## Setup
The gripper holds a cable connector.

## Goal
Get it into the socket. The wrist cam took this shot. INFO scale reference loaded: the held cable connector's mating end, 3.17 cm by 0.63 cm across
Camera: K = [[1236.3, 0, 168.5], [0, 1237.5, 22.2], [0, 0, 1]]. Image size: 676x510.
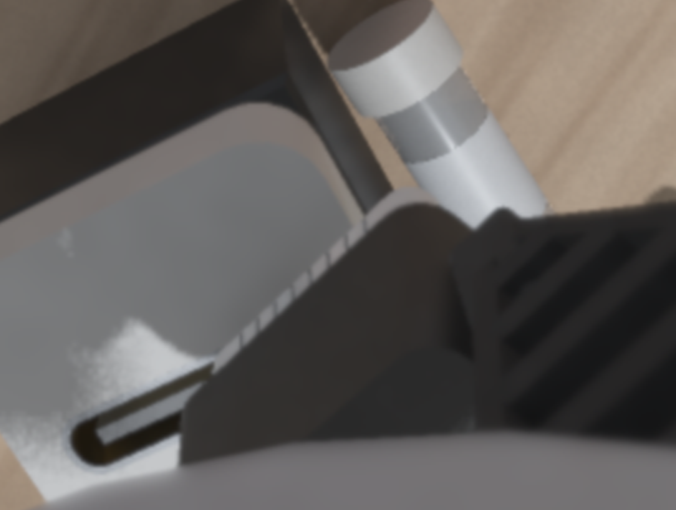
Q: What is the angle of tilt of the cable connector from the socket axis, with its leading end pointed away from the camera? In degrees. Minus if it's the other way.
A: -6
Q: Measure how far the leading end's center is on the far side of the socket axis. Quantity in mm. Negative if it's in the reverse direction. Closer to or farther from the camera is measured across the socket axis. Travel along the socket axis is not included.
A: -16
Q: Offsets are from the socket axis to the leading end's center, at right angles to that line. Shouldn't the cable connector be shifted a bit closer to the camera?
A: No
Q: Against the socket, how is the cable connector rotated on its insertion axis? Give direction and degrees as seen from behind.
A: Anticlockwise 21°
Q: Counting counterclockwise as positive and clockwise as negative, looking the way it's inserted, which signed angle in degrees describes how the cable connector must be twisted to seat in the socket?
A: -21°
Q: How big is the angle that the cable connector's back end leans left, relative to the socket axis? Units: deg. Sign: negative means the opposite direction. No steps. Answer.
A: 1
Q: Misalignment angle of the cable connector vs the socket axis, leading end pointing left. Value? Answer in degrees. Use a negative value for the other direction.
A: -1
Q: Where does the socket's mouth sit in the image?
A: (196, 397)
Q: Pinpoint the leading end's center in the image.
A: (324, 291)
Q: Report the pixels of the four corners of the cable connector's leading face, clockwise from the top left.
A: (204, 365), (406, 175), (453, 211), (248, 396)
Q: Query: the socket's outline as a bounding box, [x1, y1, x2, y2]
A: [60, 316, 337, 474]
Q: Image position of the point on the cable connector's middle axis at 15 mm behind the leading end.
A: (331, 388)
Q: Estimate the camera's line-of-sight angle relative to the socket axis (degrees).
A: 35
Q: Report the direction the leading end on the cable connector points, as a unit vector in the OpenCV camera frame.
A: [0.07, -0.40, 0.91]
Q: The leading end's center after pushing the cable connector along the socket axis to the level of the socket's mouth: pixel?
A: (321, 271)
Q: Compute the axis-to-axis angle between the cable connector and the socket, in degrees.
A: 6
